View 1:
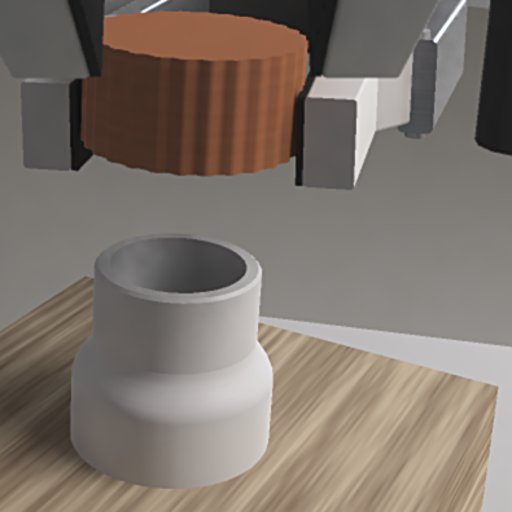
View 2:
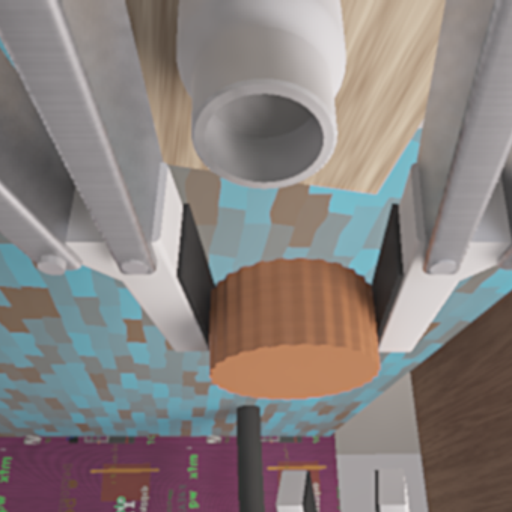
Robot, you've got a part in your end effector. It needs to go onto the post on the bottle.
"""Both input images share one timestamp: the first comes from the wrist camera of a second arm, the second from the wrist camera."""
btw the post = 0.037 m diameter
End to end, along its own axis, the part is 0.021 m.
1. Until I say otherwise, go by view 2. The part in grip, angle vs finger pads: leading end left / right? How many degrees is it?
3 degrees left

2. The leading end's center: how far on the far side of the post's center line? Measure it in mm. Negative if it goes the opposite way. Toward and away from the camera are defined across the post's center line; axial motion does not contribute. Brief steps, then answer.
View 2: leading end at (291, 300), post at (264, 142)
View 1: leading end at (190, 140), post at (178, 263)
Let g be the gap along the axis, d the offset away from view 2's camera, and s the offset to the right in view 2
s ≈ 5.3 mm
In view 2 it looks 38.7 mm out along the axis: 0.73 g + 0.68 d - 0.02 s = 38.7
In view 1 it looks 24.2 mm out along the axis: 0.92 g - 0.39 d - 0.08 s = 24.2
Solving: g = 35.0 mm, d = 19.5 mm
Answer: 19.5

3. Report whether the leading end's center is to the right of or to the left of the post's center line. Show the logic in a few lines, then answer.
Leading end at (291, 300), post at (264, 142)
Gap along the axis ≈ 35.2 mm
Pushed straight on, it lands at (286, 191)
Its miss has a component of 19.3 px right
Scale that way ≈ 3.67 px/mm
Offset = 19.3 / 3.67 = 5.3 mm
Answer: right
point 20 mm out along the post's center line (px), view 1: (183, 178)
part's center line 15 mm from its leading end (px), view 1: (194, 66)
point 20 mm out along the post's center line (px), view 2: (267, 208)
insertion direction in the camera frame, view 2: [-0.05, -0.94, 0.35]
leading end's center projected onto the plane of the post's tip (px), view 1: (182, 303)

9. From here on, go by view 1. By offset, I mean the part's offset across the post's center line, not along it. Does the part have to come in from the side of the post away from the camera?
No

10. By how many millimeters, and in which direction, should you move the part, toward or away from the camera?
20.0 mm away from the camera
